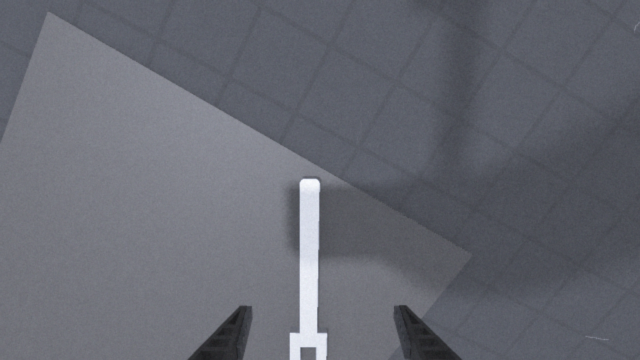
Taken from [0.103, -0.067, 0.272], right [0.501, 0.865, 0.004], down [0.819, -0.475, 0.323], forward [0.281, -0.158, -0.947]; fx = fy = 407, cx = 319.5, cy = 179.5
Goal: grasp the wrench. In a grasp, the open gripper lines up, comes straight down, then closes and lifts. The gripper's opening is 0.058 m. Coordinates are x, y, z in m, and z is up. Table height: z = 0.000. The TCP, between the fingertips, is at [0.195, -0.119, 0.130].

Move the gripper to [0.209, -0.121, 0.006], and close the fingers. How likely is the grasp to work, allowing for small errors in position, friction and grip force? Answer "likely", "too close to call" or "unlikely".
too close to call

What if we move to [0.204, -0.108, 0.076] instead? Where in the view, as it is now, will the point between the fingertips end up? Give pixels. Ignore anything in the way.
[346, 251]

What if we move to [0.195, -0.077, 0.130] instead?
[413, 267]

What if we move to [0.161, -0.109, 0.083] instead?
[303, 192]
